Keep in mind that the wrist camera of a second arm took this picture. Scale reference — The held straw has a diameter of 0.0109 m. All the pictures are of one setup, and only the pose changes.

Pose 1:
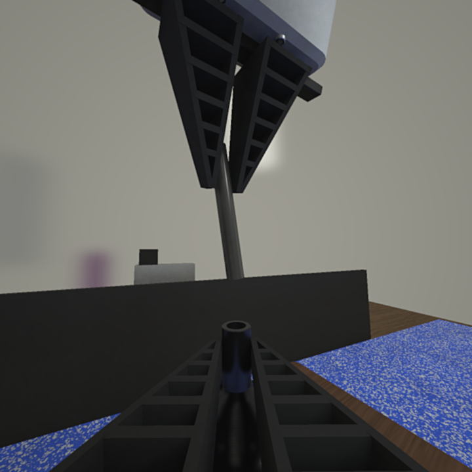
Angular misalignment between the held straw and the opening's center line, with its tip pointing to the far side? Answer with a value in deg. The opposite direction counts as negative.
4
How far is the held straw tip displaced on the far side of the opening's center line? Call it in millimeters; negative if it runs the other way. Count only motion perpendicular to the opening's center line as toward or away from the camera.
0.4
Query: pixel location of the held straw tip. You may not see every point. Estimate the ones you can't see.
[235, 277]
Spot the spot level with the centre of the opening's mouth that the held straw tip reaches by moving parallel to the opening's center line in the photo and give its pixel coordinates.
[235, 325]
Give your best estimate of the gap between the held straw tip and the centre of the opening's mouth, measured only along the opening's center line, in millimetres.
27.6 mm

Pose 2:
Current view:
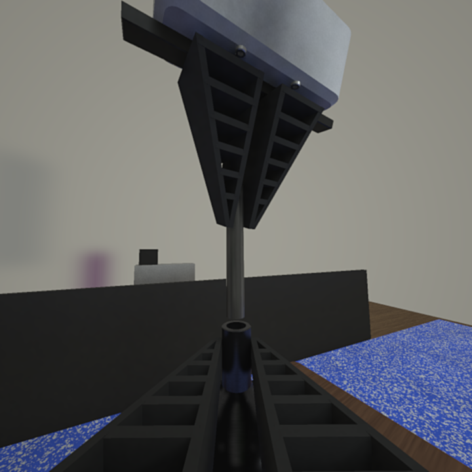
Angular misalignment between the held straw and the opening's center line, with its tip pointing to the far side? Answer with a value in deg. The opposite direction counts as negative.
0
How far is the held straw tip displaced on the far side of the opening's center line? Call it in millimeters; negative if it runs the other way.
0.2
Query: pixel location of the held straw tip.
[235, 316]
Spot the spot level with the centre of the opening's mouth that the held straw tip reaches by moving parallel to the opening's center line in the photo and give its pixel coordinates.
[235, 325]
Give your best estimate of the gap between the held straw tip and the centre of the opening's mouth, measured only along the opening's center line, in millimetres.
5.2 mm

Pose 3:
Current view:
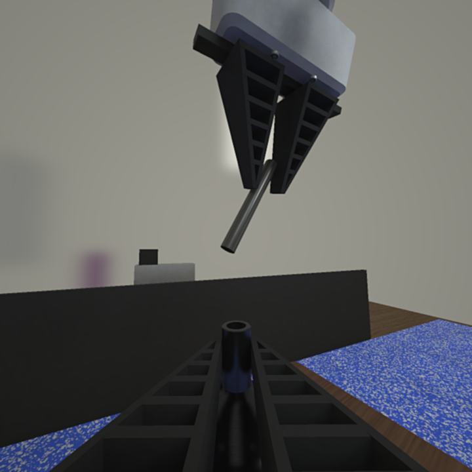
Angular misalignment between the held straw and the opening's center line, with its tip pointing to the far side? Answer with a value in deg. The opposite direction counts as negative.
-15
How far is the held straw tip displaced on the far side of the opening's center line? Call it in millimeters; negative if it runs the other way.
13.3
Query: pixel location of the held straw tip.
[227, 249]
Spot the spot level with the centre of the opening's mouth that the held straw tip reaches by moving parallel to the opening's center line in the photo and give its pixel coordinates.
[227, 318]
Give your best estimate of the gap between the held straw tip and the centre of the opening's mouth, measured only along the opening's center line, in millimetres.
45.2 mm
